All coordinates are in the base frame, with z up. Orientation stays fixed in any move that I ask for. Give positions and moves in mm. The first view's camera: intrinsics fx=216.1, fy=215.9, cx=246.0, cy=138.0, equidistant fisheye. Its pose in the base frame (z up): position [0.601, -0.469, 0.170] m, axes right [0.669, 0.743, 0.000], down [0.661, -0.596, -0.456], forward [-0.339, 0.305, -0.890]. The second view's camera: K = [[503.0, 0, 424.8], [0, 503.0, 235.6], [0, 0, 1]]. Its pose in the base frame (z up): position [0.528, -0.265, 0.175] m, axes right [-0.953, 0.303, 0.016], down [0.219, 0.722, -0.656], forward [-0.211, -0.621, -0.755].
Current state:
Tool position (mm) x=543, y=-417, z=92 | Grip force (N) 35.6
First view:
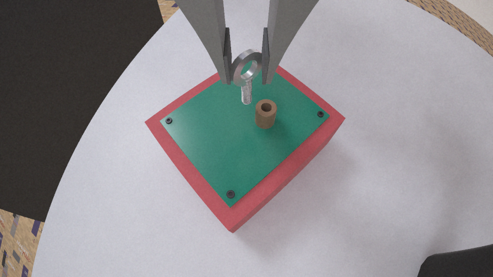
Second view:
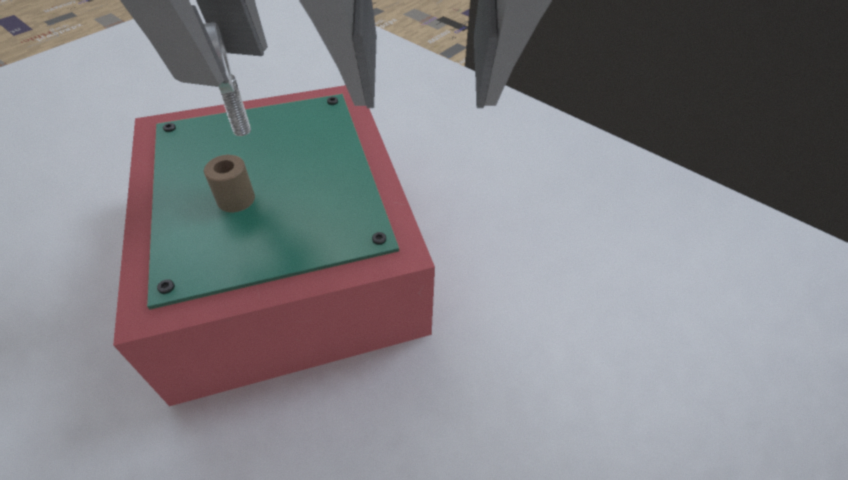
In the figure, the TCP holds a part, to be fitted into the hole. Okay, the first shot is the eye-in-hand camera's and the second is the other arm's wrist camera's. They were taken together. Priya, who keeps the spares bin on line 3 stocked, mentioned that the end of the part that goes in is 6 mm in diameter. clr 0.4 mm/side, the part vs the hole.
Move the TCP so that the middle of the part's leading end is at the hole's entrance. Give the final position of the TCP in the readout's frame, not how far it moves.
x=551, y=-408, z=86
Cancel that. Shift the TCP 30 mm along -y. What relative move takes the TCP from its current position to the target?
x=0, y=-30, z=0
